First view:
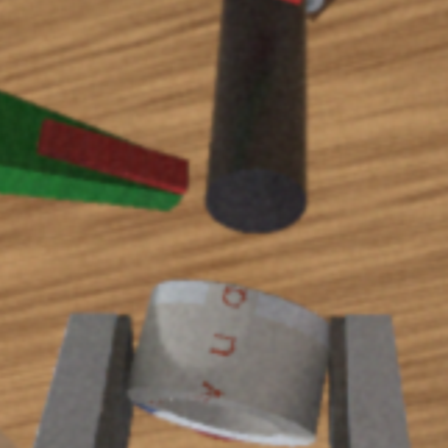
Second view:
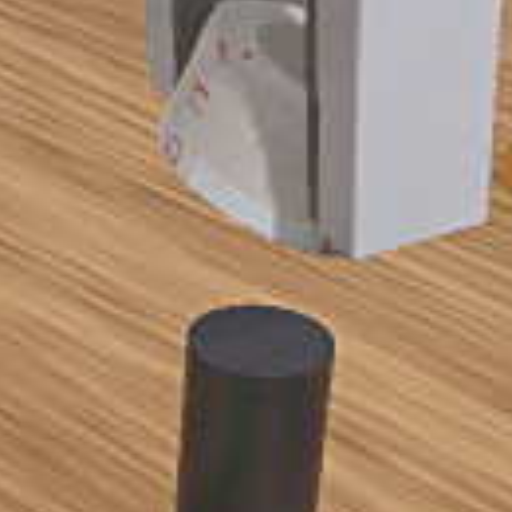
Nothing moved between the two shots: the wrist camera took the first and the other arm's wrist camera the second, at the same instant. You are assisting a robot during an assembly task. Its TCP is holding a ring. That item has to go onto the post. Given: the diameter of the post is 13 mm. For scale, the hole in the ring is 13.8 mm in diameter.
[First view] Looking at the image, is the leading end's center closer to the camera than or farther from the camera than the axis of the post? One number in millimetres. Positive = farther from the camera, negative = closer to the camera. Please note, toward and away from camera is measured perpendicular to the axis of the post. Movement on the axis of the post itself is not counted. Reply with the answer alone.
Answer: -0.6
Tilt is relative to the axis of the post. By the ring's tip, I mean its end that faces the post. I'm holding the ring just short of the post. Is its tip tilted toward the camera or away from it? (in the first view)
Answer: Toward the camera.
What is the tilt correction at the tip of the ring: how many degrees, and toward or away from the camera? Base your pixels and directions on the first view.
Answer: 18.1° away from the camera
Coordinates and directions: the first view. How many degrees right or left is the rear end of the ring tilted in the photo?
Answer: 10.3° left.
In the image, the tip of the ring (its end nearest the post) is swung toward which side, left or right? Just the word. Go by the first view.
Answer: right
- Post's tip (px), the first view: [255, 202]
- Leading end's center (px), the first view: [242, 311]
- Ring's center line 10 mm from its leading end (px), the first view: [221, 406]
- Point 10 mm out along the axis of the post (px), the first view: [252, 273]
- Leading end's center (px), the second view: [274, 183]
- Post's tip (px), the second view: [261, 339]
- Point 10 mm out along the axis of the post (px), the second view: [270, 234]
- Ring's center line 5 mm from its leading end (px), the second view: [300, 132]
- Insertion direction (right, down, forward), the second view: [-0.07, 0.88, 0.46]
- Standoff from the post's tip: 15.2 mm
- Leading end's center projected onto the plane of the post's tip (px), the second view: [259, 345]
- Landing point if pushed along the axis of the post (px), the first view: [248, 199]
